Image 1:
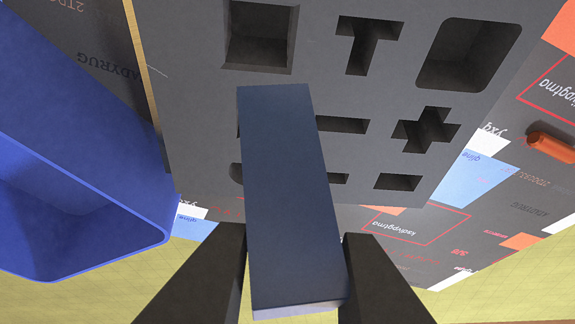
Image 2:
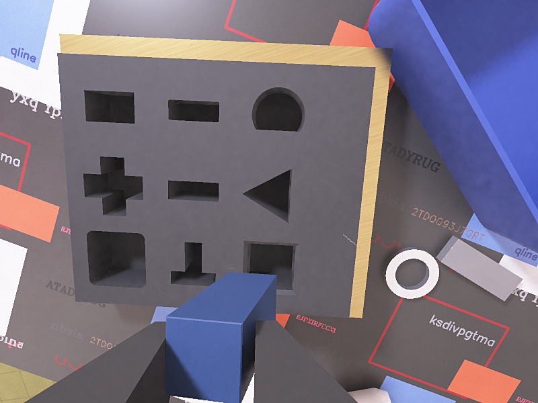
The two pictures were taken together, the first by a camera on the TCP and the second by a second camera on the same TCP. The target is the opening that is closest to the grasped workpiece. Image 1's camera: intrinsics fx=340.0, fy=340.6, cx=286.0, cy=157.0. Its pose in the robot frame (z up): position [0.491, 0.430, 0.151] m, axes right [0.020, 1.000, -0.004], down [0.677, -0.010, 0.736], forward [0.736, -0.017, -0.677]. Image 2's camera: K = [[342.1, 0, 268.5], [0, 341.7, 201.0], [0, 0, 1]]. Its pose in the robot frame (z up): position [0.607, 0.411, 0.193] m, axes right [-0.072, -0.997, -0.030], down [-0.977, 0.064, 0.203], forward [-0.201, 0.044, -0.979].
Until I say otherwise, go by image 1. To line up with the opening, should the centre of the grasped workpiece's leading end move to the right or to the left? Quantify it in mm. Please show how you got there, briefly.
Leading end at [271, 106], opening at [257, 38]
Gap along the axis ≈ 31.6 mm
Pushed straight in, it lands at [274, 45]
Its miss has a component of 18.2 px to the right
Scale that way ≈ 3.09 px/mm
Offset = 18.2 / 3.09 = 5.9 mm
So: 5.9 mm left
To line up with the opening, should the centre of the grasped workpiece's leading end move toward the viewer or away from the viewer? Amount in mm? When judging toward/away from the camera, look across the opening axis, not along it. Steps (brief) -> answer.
Image 1: leading end at [271, 106], opening at [257, 38]
Image 2: leading end at [252, 297], opening at [270, 268]
Let g be the gap along the axis, d the offset away from image 1's camera, and s the offset to the right in image 1
s ≈ 5.9 mm
In image 1 it looks 16.3 mm out along the axis: 0.48 g + 0.88 d - 0.05 s = 16.3
In image 2 it looks 10.7 mm out along the axis: 0.39 g - 0.92 d - 0.01 s = 10.7
Solving: g = 31.5 mm, d = 1.7 mm
So: 1.7 mm toward
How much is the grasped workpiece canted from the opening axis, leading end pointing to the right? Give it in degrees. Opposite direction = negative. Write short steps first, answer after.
Leading end at [271, 106]
30 mm back along its center line: [285, 213]
If it were straight, that would be at [266, 199]
The difference has a component of 21.7 px to the right
At about 4.68 px/mm, that's 21.7 / 4.68 = 4.6 mm
Its rear end leans asin(4.6 / 30) = 9° that way, so its leading end points to the left
So: -9
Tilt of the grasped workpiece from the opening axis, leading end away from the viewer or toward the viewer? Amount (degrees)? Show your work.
Leading end at [271, 106]
30 mm back along its center line: [285, 213]
If it were straight, that would be at [266, 199]
The difference has a component of 15.7 px away from the viewer
At about 2.7 px/mm, that's 15.7 / 2.7 = 5.8 mm
Its rear end leans asin(5.8 / 30) = 11° that way, so its leading end points toward the viewer
So: 11 degrees toward
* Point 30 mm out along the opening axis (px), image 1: [249, 95]
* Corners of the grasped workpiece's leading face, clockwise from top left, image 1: [236, 85], [307, 82], [300, 124], [239, 128]
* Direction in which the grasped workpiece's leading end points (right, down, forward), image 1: [-0.13, -0.86, 0.50]
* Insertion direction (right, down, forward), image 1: [0.00, -0.74, 0.68]
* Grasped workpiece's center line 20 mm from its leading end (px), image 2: [237, 315]
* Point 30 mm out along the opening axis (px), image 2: [268, 301]
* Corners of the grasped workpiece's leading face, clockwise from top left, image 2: [229, 271], [276, 274], [275, 323], [228, 319]
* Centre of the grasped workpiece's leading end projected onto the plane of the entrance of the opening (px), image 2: [257, 264]
